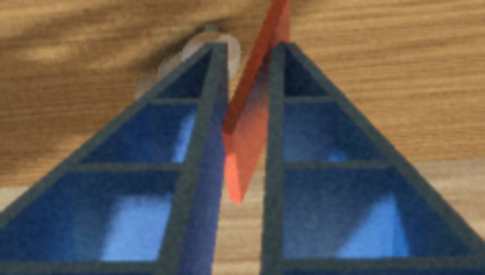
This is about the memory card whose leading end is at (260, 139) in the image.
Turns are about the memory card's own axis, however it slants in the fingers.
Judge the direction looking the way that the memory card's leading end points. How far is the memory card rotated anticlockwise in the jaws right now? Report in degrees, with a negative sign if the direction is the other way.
-19.9

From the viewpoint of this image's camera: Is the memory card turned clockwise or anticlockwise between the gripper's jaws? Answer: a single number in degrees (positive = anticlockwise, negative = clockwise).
-19.9

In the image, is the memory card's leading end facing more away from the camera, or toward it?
away

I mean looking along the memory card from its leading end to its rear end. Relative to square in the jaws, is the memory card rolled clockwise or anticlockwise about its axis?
anticlockwise
